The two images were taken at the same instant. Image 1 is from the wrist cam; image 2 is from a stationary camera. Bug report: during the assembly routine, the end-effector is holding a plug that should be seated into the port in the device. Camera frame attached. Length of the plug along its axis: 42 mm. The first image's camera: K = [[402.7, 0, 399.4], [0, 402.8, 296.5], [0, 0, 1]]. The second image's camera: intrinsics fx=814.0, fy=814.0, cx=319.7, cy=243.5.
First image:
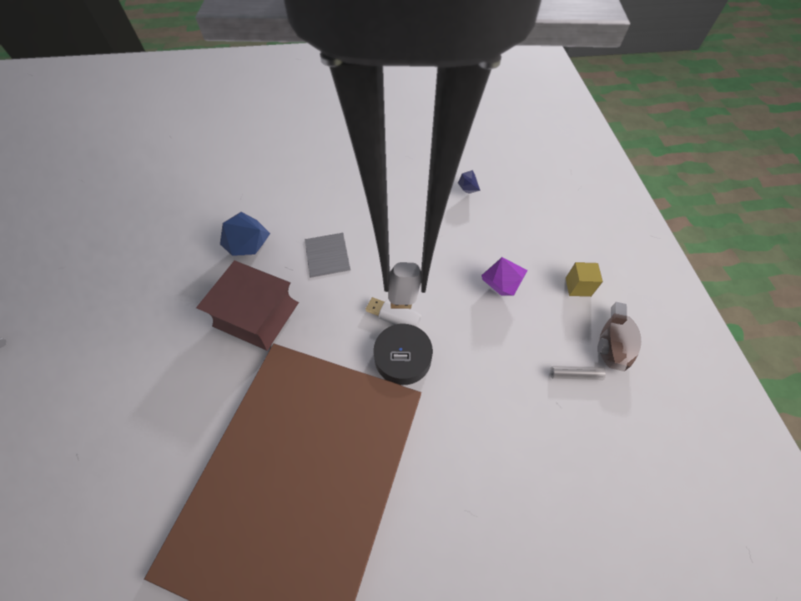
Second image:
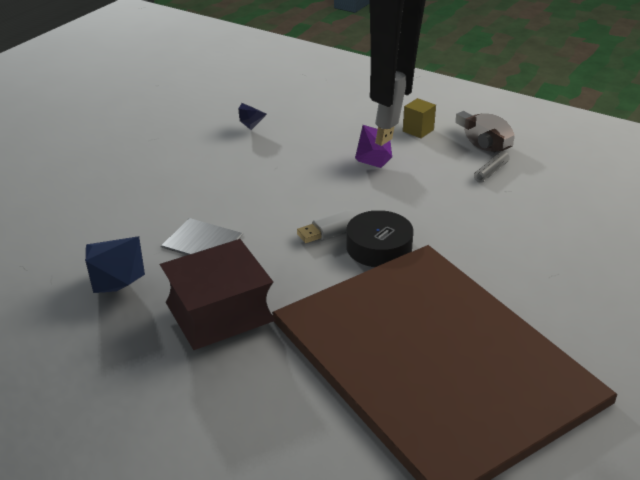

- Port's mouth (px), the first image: (400, 356)
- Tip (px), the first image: (400, 305)
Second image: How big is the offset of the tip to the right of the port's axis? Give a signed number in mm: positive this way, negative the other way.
-3.2
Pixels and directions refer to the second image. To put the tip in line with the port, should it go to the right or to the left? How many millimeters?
Right, 3.2 mm
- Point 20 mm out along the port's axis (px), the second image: (385, 207)
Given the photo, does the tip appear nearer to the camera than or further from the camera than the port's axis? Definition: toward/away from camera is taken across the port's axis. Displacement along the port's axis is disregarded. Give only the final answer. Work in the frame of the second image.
Further
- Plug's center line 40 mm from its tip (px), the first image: (406, 271)
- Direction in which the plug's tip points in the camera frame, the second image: [-0.11, 0.79, 0.61]
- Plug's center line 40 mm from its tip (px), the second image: (395, 79)
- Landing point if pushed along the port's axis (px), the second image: (379, 231)
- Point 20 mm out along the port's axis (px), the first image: (400, 344)
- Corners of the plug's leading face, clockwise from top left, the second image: (374, 143), (386, 136), (392, 139), (381, 146)
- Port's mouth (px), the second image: (384, 233)
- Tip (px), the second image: (383, 141)
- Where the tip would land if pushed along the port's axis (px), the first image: (400, 351)
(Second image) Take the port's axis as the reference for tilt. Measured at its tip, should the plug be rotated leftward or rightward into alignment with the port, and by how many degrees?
Rightward, 7°
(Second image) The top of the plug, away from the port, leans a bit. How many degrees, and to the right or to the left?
7° to the right
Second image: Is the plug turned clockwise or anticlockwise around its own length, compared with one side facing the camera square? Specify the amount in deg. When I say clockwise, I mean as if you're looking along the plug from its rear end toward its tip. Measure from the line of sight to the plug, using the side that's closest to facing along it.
Clockwise, 29°
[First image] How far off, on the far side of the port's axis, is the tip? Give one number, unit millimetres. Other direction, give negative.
+3.9
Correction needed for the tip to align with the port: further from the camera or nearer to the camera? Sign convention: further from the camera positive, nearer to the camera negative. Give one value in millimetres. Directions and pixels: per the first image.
-3.9
